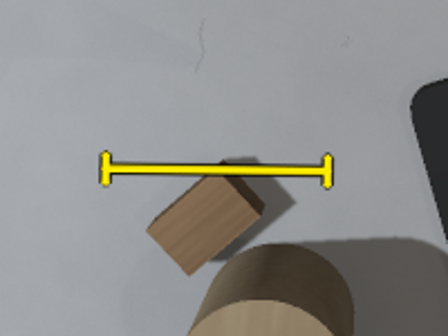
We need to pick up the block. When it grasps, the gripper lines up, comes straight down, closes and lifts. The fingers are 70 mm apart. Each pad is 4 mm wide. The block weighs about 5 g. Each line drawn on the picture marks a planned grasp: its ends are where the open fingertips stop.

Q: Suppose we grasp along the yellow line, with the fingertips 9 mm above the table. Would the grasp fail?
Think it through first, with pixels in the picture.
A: Open fingertips: [105, 168] and [327, 171]
Way in: clear.
The fingers overlap it by 5 mm from their tips.
They only catch its edge, so the first finger pushes it aside.
Answer: Yes
